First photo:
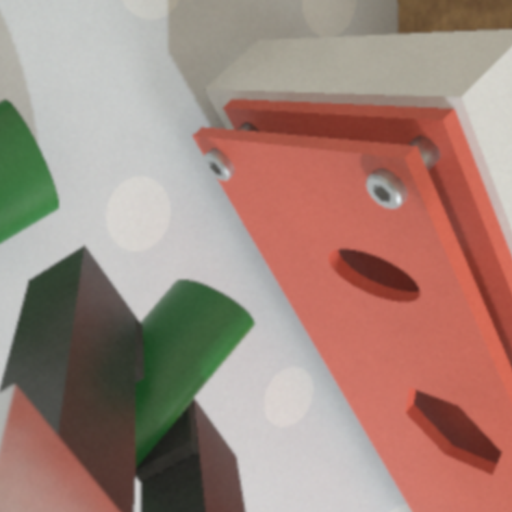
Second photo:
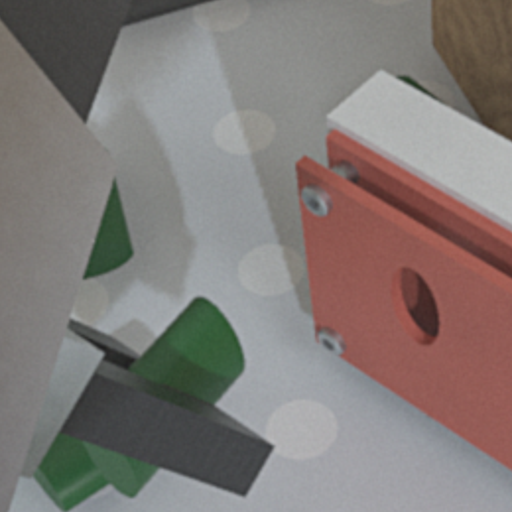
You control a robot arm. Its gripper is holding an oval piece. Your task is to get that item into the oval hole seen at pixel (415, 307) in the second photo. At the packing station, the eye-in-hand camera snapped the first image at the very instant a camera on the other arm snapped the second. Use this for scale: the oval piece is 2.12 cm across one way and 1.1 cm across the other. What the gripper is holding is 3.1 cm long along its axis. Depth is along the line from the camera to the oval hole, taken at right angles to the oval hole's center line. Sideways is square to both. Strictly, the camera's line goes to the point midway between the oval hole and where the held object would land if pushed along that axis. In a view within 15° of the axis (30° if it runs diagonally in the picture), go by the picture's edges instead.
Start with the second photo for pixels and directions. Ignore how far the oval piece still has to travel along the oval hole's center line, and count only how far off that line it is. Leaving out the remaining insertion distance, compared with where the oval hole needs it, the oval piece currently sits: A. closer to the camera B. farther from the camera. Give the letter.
B
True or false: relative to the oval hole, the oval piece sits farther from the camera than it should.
True
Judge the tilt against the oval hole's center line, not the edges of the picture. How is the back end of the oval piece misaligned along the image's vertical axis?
Tilted down
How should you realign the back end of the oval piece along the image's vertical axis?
Tilt it up
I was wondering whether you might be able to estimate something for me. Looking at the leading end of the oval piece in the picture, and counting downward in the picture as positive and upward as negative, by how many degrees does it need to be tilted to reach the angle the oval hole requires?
+5°
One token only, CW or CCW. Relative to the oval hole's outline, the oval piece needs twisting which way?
CW
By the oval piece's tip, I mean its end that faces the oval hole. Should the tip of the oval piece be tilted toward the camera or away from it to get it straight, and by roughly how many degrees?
Toward the camera, 3°
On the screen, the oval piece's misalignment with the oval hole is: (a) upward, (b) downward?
(a) upward
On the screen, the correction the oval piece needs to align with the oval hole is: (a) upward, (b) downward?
(b) downward
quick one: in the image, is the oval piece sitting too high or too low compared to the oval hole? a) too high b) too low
a
